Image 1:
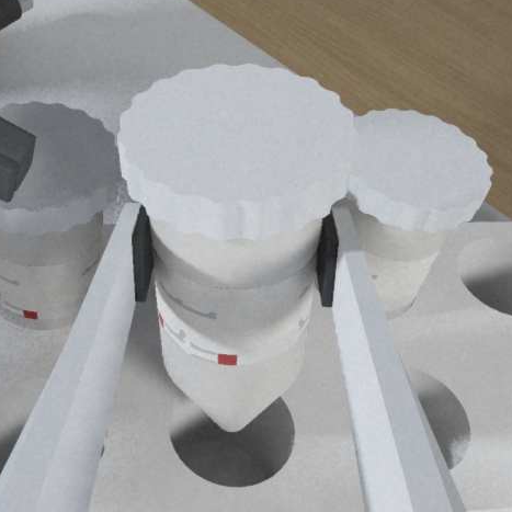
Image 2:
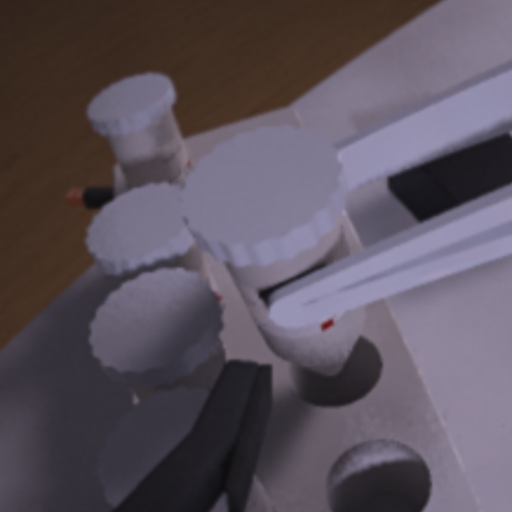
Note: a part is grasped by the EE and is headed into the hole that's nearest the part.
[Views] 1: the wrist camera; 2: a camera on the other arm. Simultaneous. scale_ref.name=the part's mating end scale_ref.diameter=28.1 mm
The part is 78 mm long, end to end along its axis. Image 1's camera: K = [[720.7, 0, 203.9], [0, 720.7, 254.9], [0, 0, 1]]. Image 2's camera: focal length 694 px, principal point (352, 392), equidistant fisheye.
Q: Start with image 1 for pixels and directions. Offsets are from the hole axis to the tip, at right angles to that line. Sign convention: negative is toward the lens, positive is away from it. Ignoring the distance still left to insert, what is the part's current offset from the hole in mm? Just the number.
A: 1
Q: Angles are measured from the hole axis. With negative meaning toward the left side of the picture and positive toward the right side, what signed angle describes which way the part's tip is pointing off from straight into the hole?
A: +8°
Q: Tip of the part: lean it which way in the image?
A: Left
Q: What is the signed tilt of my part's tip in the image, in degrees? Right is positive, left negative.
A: 8°
